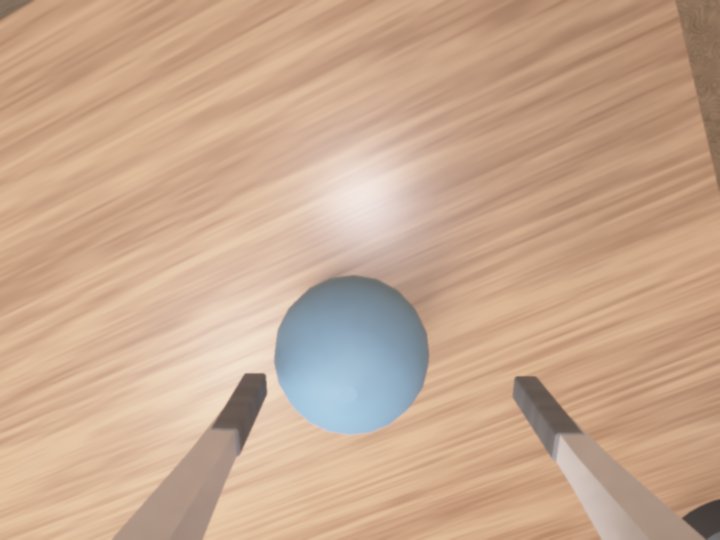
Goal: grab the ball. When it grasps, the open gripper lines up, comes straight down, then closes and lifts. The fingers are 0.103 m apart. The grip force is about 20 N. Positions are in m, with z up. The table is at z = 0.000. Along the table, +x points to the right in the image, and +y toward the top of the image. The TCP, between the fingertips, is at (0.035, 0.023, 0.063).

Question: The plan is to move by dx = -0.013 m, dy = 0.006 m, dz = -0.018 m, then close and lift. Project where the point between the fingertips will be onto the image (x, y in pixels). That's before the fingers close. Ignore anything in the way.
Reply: (359, 352)

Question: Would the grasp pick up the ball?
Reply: Yes

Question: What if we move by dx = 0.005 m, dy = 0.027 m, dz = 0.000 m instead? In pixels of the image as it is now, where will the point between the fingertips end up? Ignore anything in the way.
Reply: (402, 325)

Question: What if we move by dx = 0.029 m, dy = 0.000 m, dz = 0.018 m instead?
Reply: (471, 412)

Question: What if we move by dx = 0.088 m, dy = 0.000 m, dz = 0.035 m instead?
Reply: (664, 445)

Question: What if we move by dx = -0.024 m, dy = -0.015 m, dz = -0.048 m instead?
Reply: (341, 363)

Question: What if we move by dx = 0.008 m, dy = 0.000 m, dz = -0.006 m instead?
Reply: (406, 378)

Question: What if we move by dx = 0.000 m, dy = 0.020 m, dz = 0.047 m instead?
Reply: (399, 412)
